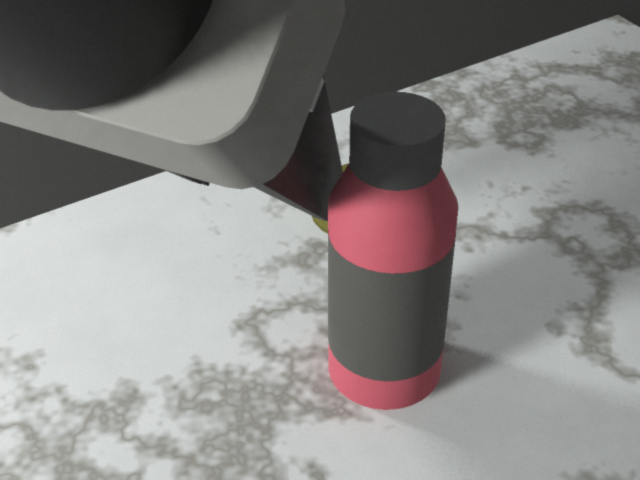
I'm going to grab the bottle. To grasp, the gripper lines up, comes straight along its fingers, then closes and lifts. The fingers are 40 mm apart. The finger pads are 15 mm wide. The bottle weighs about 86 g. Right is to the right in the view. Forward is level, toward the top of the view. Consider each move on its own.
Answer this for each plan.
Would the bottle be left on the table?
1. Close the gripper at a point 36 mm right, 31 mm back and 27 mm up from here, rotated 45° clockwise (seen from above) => No.
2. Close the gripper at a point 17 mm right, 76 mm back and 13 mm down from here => Yes.
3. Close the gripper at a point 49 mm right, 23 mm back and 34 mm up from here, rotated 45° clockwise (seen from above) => No.
